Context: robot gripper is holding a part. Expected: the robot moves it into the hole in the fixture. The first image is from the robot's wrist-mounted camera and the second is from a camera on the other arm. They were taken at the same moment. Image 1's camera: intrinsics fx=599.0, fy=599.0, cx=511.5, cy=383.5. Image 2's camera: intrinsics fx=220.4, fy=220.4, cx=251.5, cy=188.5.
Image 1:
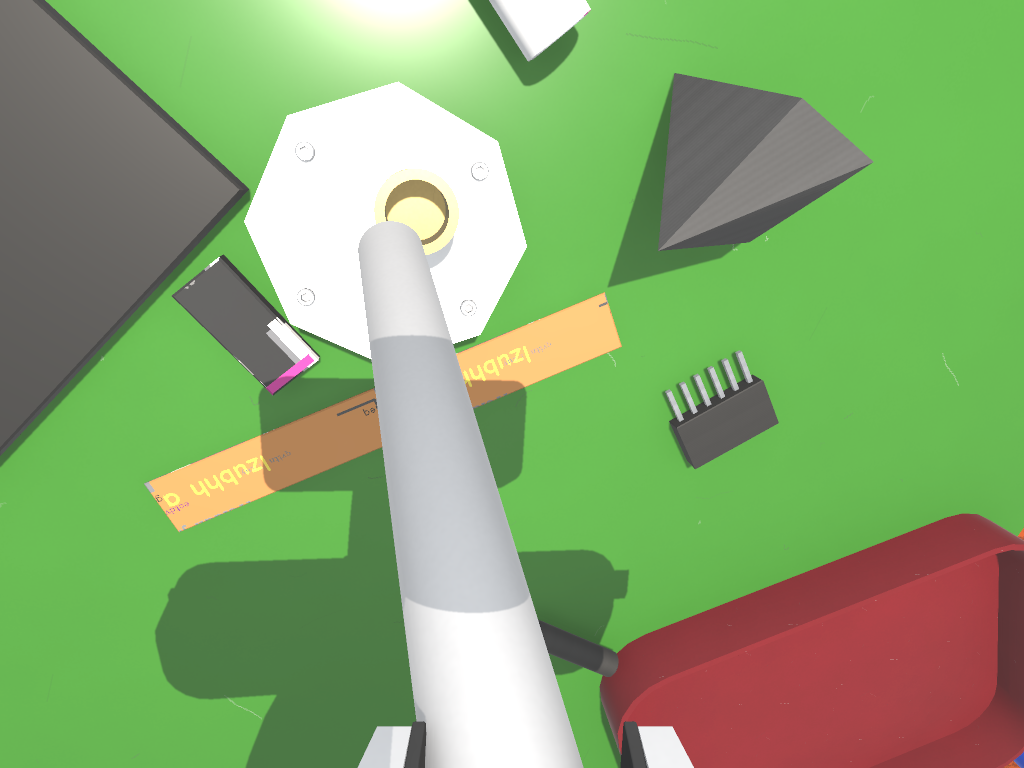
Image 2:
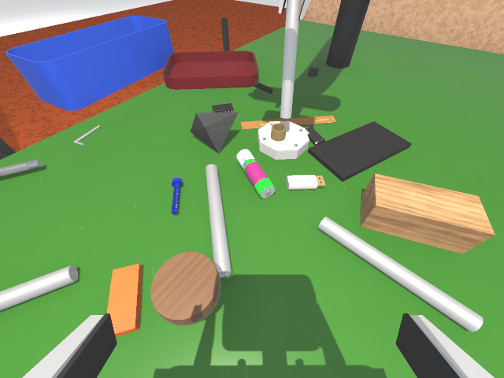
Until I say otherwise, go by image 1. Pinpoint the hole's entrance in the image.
(417,213)

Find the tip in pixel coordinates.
(390,251)

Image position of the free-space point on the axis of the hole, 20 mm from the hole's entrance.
(420,220)

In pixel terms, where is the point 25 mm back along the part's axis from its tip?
(404,314)

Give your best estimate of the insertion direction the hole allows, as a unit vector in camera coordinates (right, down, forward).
[-0.18, -0.34, 0.93]

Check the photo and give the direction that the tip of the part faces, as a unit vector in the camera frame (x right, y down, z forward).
[-0.25, -0.62, 0.75]

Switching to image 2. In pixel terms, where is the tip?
(285,117)

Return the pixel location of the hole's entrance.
(279,127)

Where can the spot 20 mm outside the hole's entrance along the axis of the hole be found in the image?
(280,112)

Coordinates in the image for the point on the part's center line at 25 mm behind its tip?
(287,95)

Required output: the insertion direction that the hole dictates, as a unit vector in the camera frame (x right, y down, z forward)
[-0.01, 0.65, 0.76]

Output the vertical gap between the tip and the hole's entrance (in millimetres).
11 mm

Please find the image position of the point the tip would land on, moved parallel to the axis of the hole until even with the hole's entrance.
(284,124)

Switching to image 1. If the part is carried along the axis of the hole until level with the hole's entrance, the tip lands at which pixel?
(391,245)

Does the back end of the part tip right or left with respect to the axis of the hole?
right

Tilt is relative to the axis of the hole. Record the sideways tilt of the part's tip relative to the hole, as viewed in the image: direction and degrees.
Left, 5°

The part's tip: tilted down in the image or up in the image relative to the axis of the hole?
up

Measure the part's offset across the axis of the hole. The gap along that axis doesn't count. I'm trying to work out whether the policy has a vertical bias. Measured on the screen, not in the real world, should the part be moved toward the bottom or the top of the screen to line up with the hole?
Top

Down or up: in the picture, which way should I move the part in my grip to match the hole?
up

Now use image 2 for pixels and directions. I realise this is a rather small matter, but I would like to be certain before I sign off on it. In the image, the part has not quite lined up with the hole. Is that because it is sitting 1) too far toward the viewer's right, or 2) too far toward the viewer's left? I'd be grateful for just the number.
1

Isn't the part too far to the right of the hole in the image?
Yes
